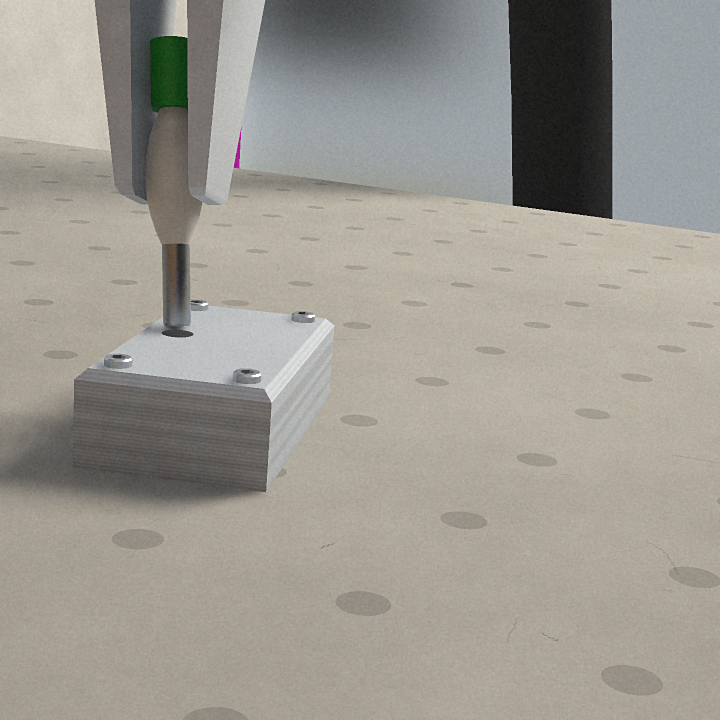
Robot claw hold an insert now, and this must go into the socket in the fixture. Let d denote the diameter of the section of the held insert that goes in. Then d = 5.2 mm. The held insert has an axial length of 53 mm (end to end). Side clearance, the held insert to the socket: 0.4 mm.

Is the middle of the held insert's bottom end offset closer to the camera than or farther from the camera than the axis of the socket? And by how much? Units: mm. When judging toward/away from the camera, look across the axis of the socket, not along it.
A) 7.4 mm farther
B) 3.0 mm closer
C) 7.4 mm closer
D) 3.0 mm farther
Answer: D
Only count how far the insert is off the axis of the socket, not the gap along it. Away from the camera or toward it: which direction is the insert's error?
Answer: Away from the camera.
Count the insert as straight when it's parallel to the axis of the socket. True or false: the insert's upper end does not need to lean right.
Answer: false
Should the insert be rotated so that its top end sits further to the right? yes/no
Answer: yes
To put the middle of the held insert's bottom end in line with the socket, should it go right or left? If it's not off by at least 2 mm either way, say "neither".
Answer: neither
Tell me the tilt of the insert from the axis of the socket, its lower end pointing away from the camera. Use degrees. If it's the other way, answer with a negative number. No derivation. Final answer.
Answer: -16
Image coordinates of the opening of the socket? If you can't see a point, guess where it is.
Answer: (177, 333)
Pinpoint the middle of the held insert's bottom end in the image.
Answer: (177, 325)
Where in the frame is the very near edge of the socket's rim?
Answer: (177, 337)
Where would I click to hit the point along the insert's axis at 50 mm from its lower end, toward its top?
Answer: (172, 60)
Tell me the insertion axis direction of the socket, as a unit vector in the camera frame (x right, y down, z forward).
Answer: [-0.08, 0.96, 0.25]
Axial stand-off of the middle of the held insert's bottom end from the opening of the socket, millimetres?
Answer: 0.7 mm
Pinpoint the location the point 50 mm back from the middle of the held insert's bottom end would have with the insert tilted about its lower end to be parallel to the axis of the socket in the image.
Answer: (188, 52)
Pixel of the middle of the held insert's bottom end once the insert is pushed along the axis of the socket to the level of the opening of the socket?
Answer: (177, 329)
